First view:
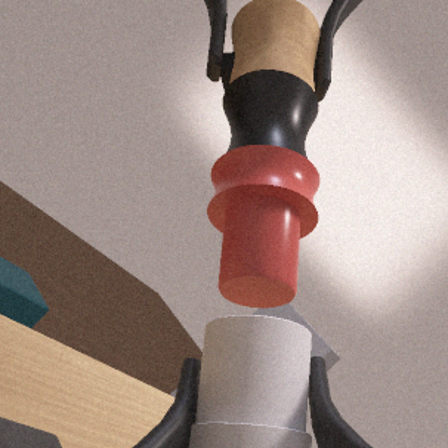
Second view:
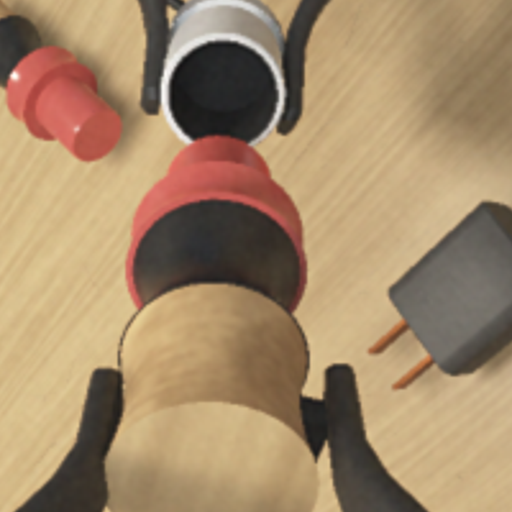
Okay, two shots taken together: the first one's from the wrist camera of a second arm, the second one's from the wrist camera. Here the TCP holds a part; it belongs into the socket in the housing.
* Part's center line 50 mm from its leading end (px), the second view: x=215, y=322

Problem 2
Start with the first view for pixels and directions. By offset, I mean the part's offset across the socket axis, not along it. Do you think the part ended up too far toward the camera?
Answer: No

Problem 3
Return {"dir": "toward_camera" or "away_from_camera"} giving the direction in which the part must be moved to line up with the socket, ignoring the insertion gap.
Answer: {"dir": "toward_camera"}
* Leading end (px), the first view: x=257, y=293
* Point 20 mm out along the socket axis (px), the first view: x=264, y=254
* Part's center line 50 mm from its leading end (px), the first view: x=268, y=137
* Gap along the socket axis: 15 mm
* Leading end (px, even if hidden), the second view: x=218, y=184
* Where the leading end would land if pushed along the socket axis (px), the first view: x=252, y=345

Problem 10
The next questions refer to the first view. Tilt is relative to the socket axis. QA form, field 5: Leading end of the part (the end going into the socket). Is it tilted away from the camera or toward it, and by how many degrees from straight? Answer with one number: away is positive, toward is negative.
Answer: -3.7°

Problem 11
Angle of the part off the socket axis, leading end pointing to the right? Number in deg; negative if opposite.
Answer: 0.7
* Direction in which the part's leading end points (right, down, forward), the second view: [0.01, -0.58, 0.81]
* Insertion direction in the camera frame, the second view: [0.02, -0.53, 0.85]
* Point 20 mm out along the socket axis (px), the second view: x=221, y=128
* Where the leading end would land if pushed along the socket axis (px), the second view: x=220, y=157
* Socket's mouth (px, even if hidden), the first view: x=258, y=331
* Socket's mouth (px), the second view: x=222, y=96

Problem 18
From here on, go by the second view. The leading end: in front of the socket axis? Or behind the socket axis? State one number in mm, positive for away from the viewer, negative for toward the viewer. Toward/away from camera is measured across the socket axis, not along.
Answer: 13
